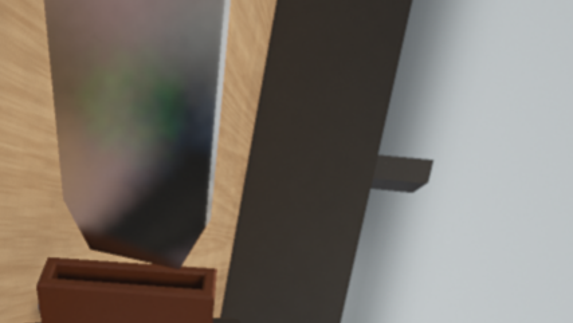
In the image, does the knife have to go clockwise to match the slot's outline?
No.
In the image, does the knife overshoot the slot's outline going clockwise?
Yes.
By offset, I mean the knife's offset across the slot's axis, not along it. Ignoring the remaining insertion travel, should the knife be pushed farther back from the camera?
No.
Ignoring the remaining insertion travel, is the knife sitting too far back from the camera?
Yes.
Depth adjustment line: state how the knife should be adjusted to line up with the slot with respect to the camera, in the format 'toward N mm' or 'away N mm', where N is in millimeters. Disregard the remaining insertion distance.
toward 1 mm
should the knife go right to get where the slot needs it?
no
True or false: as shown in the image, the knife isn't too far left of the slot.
True
